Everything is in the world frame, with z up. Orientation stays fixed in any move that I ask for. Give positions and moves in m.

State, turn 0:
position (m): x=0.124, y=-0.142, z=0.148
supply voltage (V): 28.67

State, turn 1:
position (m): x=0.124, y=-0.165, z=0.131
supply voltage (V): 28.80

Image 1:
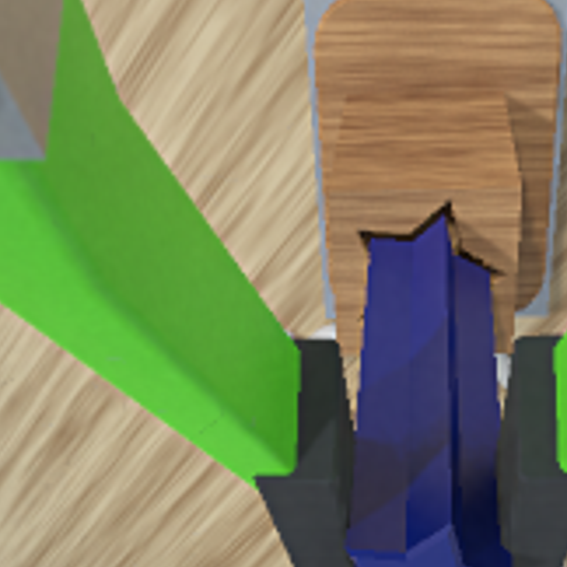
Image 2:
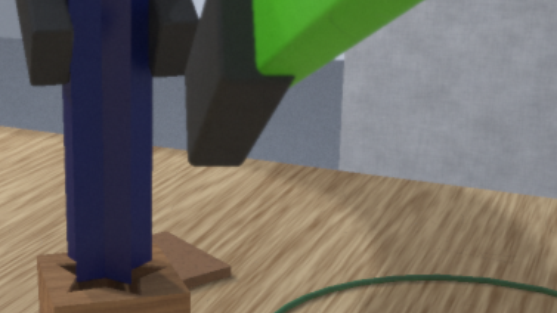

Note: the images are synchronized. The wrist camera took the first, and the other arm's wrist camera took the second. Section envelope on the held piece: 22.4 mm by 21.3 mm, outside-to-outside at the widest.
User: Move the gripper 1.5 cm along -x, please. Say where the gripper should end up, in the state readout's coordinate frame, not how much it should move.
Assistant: x=0.109, y=-0.165, z=0.131

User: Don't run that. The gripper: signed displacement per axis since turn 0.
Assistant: x=0.000, y=-0.023, z=-0.017
